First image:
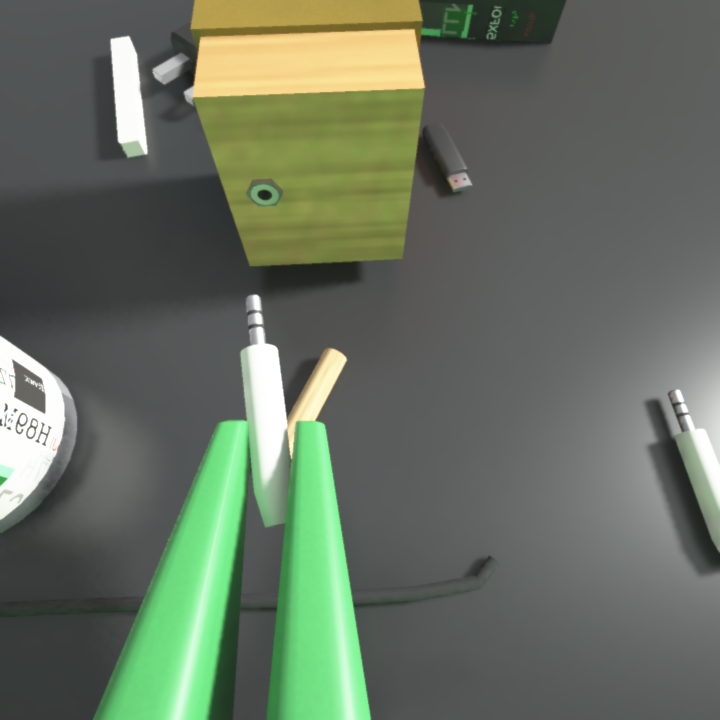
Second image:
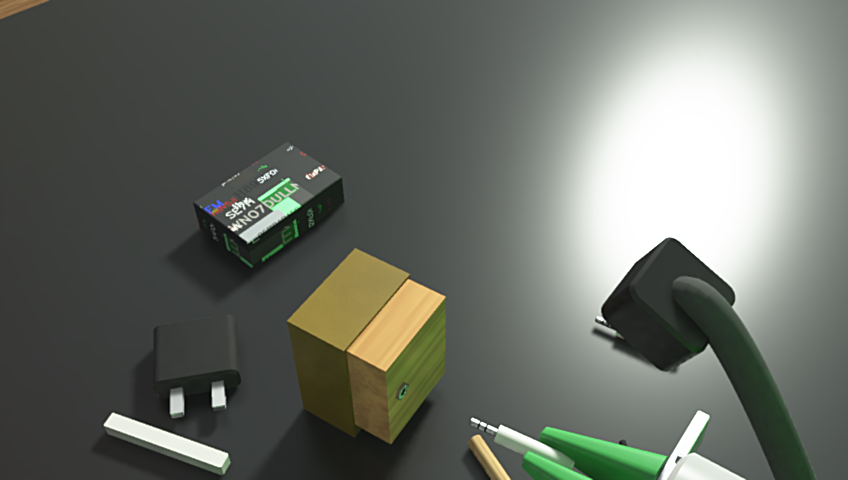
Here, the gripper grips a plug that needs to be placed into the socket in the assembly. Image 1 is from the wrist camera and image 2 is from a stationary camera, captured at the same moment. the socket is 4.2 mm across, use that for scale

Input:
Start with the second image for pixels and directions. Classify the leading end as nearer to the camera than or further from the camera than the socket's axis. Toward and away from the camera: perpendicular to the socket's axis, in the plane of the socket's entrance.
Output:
nearer
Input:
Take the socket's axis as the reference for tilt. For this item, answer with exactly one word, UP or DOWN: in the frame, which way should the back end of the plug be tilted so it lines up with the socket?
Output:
DOWN
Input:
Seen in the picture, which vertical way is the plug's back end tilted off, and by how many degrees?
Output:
Up, 4°
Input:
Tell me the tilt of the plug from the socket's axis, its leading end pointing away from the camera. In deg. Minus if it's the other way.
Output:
-7
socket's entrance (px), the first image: [264, 194]
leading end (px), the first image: [252, 297]
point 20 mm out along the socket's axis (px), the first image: [262, 252]
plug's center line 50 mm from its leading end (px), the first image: [277, 518]
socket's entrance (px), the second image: [403, 391]
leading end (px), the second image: [470, 421]
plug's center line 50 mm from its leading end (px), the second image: [570, 466]
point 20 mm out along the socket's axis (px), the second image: [437, 410]
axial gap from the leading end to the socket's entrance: 38.3 mm
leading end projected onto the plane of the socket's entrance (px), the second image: [402, 384]
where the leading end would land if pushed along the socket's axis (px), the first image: [257, 176]
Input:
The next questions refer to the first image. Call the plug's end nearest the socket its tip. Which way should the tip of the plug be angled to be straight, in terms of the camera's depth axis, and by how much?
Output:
Away from the camera, 3°
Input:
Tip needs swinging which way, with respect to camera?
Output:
Away from the camera.
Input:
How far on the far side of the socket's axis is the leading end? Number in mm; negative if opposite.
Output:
-6.5
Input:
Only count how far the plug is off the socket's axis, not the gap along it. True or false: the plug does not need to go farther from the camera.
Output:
False
